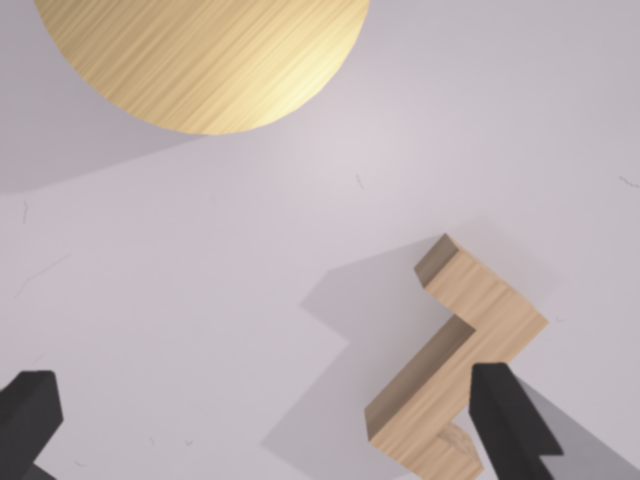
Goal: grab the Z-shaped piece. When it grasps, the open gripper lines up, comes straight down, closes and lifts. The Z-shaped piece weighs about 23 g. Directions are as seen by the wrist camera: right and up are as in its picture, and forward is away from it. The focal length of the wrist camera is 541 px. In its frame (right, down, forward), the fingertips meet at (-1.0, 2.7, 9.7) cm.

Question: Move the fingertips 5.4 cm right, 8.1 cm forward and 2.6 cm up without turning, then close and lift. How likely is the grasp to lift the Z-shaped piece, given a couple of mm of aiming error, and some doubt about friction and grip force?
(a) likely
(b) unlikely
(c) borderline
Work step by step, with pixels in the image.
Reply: Open fingertips: (342, 244) and (564, 240)
Their height above the table: 1.1 cm
Way in: clear.
The fingers overlap it by 0.9 cm from their tips.
They meet a corner or a slope.
That's too steep for friction to hold.
Answer: b

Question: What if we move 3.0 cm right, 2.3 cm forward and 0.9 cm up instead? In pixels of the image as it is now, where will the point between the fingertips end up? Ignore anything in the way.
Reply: (411, 321)

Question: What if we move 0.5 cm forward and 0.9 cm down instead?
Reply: (267, 430)

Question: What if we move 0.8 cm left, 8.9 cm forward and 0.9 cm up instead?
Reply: (267, 292)

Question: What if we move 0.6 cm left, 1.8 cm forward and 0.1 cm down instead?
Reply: (247, 374)

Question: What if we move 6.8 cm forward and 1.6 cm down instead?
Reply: (287, 380)

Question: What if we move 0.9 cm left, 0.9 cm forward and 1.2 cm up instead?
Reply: (224, 317)
